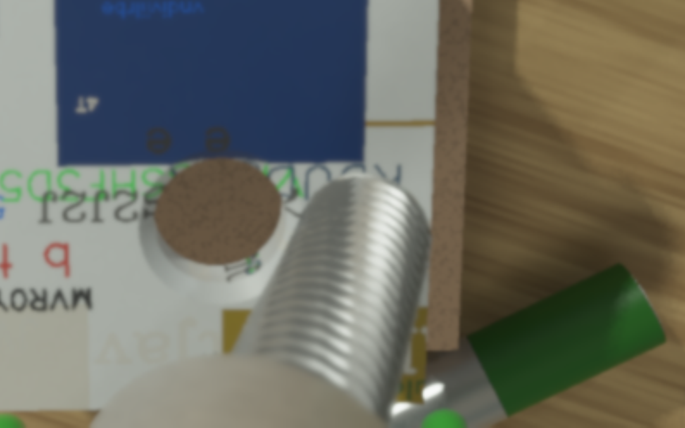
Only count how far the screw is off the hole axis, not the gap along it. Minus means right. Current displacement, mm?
-17.1 mm

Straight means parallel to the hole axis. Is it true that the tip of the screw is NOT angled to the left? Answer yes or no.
yes

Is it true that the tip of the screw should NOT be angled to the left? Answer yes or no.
no

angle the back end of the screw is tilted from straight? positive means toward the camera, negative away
+6°
